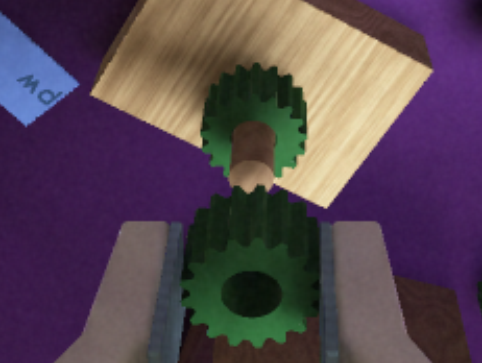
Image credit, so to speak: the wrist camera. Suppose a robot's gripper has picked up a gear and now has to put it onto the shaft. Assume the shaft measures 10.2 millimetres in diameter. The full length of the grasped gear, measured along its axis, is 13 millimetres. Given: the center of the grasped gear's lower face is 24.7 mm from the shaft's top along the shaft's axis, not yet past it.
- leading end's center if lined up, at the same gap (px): [245, 265]
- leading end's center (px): [254, 237]
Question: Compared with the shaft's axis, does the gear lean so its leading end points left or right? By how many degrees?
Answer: 0 degrees
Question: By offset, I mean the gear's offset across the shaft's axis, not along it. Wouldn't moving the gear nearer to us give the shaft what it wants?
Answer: No
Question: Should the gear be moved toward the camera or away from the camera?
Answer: away from the camera
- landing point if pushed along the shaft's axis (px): [259, 153]
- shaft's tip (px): [251, 178]
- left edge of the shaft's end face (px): [228, 177]
